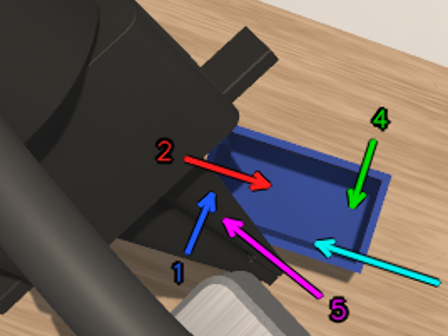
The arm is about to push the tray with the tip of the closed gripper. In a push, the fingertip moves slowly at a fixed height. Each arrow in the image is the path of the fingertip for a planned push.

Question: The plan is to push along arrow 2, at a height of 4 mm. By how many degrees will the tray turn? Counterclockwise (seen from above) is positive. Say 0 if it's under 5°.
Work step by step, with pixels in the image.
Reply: The push goes from (186, 158) to (267, 185).
In the image, it goes mostly right.
The center of mass is at (293, 196).
The push's line passes through the center of mass.
Pushing right, through the center of mass, slides it with almost no turn.
Answer: 0
